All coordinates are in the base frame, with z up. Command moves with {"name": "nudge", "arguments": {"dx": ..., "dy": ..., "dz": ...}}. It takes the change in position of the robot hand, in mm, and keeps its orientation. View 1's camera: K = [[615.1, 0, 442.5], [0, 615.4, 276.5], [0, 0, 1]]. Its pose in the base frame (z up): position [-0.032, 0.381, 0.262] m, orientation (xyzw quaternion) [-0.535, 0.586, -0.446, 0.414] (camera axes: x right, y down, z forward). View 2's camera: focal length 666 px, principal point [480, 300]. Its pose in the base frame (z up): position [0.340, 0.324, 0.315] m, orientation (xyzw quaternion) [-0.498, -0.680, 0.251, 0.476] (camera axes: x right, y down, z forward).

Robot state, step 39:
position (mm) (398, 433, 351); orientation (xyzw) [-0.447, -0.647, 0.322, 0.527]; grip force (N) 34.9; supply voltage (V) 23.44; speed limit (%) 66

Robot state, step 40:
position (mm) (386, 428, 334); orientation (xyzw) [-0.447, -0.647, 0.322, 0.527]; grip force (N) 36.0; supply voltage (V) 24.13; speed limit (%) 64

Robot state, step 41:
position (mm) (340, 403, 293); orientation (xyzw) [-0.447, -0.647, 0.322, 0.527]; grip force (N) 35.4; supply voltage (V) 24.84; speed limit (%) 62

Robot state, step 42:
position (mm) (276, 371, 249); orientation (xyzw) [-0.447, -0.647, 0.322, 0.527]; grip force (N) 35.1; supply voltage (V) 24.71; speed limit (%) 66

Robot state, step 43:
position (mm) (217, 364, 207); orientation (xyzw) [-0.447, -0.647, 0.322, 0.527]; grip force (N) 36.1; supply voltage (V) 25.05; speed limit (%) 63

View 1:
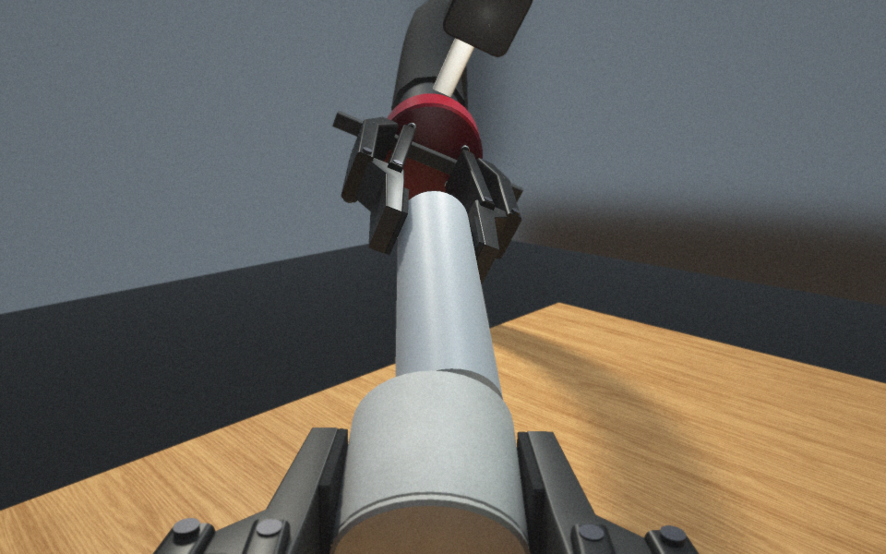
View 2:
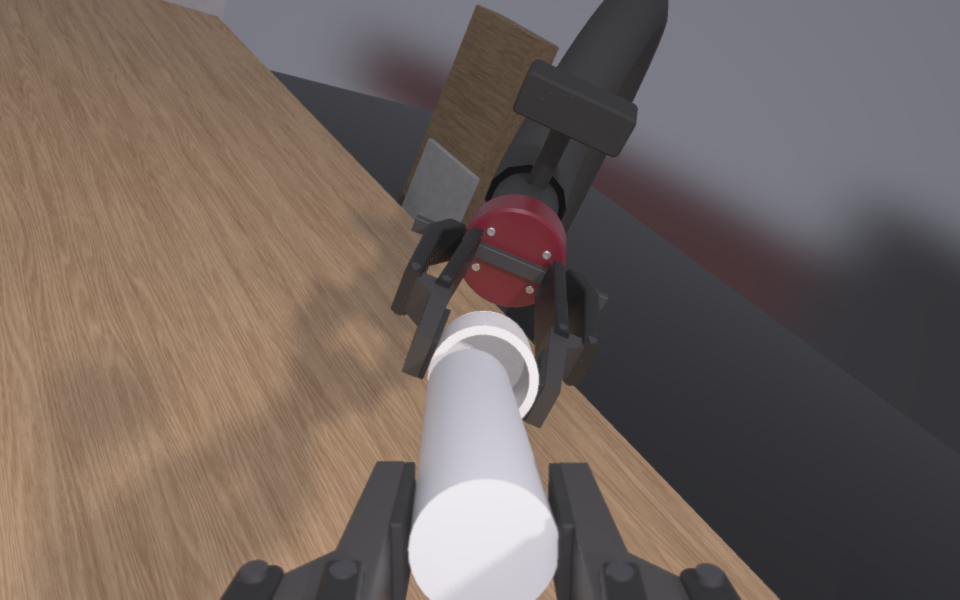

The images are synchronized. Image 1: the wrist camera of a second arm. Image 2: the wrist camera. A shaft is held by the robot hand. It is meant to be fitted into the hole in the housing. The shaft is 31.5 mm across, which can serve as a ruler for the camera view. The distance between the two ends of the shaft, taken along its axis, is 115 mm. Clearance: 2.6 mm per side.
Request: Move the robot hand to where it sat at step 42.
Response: {"name": "nudge", "arguments": {"dx": 59, "dy": 7, "dz": 42}}

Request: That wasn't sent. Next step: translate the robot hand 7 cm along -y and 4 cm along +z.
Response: {"name": "nudge", "arguments": {"dx": 0, "dy": -70, "dz": 40}}

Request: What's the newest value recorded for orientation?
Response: [-0.447, -0.647, 0.322, 0.527]

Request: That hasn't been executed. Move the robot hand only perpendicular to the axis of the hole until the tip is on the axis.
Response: {"name": "nudge", "arguments": {"dx": 0, "dy": 5, "dz": 3}}
